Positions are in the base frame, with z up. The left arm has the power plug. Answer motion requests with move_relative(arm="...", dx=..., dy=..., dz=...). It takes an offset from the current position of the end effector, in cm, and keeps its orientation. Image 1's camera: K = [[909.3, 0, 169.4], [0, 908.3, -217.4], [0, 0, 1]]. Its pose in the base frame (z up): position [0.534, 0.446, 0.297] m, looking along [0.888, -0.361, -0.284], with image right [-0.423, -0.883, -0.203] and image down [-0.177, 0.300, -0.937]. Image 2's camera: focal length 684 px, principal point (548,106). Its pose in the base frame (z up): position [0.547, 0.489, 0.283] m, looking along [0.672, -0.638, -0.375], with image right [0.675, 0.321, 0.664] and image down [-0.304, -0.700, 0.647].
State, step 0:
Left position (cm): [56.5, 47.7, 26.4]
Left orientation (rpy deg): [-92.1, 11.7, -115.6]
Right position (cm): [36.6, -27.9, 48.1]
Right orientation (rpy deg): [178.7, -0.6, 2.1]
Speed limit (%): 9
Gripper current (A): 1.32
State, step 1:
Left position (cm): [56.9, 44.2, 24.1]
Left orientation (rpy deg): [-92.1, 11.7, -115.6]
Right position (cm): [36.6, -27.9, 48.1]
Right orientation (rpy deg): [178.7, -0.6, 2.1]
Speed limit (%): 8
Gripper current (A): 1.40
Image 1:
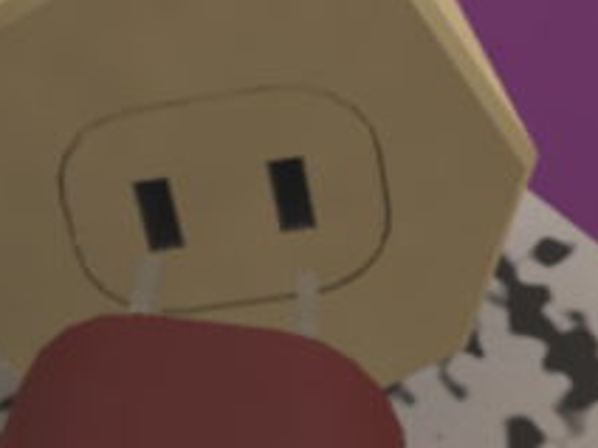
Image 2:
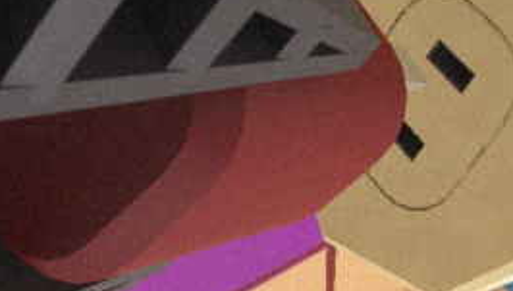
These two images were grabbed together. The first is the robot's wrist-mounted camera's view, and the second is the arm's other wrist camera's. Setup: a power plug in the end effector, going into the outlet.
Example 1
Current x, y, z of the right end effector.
[36.6, -27.9, 48.1]

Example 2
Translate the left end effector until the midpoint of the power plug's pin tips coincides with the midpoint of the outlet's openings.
move_relative(arm="left", dx=0.9, dy=-0.5, dz=0.0)
